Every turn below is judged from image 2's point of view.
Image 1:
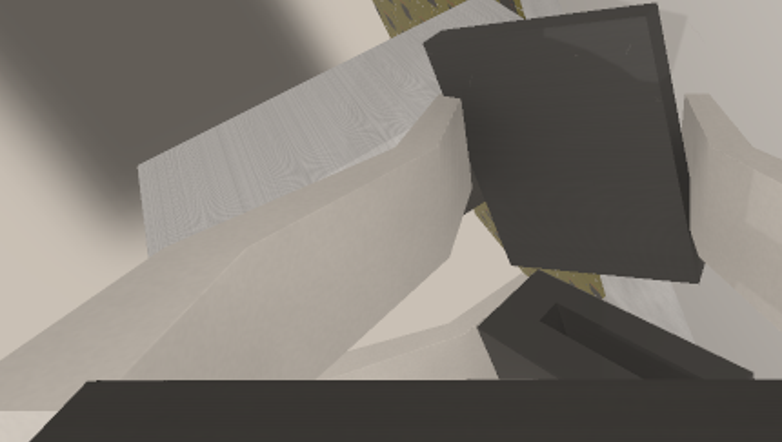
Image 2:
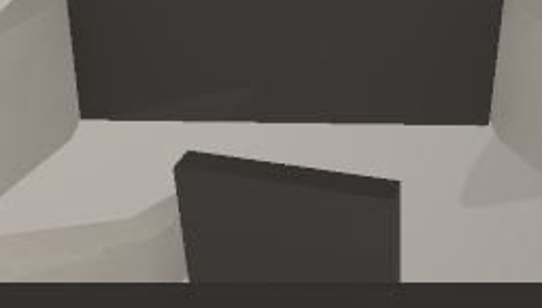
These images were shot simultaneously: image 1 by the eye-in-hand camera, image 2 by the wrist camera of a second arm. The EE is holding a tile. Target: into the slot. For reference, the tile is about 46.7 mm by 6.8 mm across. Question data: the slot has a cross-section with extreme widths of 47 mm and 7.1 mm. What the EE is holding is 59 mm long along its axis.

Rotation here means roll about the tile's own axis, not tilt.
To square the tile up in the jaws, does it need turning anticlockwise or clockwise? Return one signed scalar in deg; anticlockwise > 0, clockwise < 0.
-23
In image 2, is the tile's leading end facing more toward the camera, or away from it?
toward
